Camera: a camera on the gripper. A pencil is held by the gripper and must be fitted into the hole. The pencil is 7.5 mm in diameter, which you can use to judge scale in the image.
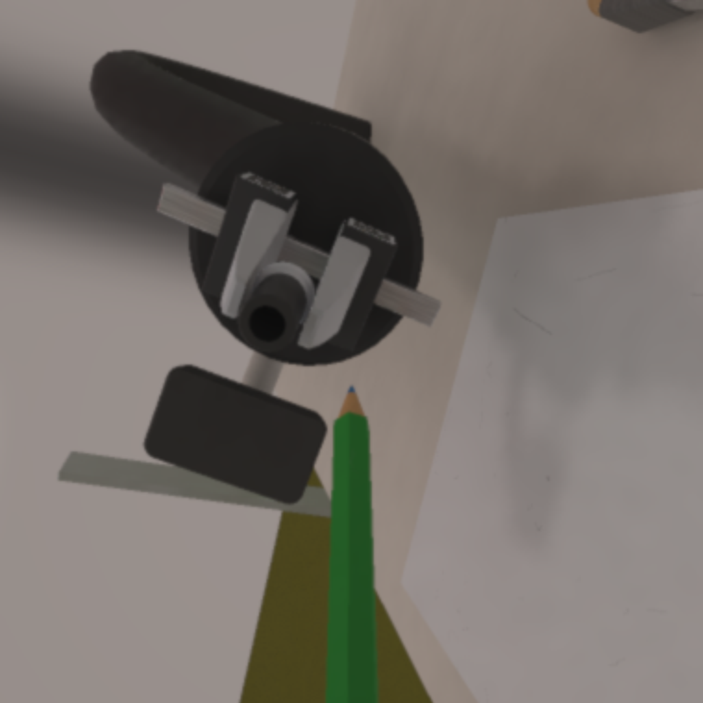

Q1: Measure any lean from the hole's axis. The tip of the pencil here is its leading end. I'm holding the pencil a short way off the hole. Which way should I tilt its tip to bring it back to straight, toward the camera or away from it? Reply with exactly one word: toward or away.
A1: away
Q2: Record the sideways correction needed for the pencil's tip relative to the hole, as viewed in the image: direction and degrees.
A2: Right, 7.0°
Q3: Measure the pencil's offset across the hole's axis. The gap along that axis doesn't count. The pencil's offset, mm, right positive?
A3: 20.9 mm
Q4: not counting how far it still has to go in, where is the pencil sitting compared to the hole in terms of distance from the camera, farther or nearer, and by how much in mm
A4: farther, 3.5 mm
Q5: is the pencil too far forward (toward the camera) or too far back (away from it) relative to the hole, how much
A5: too far back, 3.5 mm
